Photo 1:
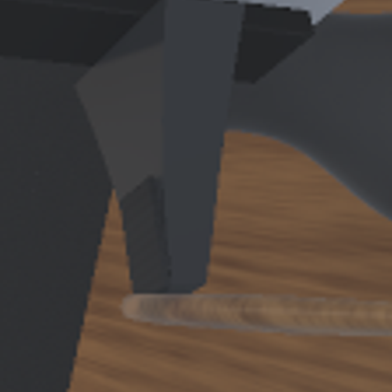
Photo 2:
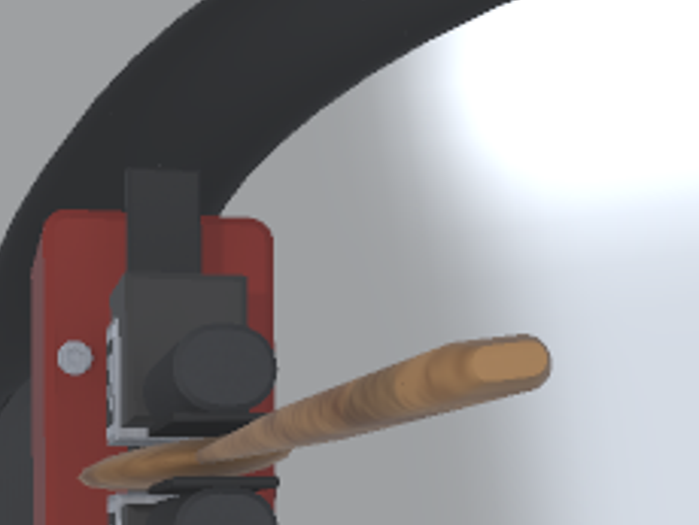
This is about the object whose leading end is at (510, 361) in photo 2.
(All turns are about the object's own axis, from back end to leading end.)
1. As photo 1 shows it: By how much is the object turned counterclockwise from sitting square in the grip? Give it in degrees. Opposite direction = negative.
-8
